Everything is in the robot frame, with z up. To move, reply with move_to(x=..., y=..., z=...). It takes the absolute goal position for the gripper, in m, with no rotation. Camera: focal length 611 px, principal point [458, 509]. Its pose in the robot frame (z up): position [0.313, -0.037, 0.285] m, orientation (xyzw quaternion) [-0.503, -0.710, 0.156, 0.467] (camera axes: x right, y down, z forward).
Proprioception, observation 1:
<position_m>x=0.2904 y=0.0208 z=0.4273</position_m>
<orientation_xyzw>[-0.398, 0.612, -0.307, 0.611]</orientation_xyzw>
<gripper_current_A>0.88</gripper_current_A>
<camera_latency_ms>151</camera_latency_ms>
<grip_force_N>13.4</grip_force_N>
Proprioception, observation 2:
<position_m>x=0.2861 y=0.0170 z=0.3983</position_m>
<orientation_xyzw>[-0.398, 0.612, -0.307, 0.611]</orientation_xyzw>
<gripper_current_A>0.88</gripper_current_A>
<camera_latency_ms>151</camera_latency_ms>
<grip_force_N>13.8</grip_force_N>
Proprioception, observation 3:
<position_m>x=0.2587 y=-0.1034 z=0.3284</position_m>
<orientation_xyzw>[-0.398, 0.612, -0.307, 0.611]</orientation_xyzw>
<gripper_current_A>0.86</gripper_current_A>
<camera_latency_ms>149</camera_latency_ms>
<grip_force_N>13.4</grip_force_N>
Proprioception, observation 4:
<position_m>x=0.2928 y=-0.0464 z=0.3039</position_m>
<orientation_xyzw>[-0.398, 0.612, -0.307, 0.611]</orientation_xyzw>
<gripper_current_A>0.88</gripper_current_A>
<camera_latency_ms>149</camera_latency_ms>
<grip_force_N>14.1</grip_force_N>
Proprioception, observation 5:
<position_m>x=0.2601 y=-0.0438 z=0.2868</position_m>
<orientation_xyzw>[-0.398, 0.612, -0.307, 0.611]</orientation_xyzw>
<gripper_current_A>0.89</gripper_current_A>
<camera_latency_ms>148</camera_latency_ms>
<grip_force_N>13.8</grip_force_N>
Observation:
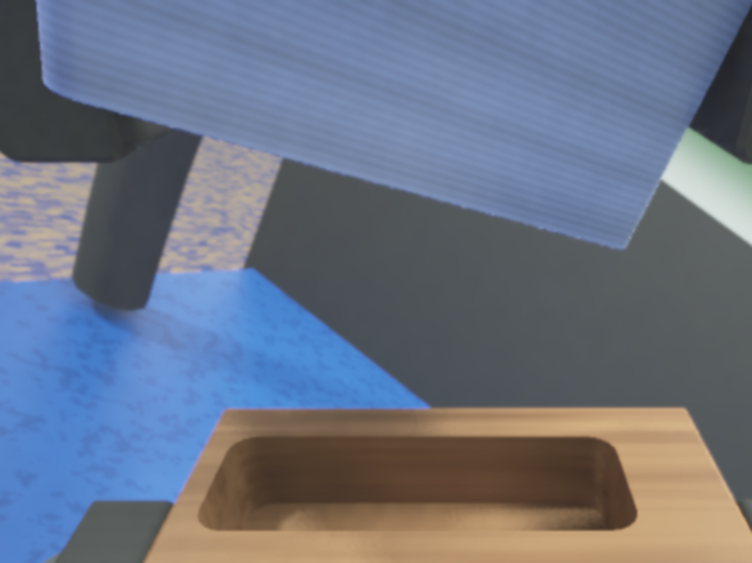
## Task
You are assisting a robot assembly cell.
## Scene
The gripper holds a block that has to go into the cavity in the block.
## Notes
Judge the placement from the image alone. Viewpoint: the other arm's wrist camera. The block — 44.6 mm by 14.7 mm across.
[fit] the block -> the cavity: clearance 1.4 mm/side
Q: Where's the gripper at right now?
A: x=0.2601 y=-0.0438 z=0.2868
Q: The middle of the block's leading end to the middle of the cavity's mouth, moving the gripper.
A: move_to(x=0.2579, y=-0.0257, z=0.2599)
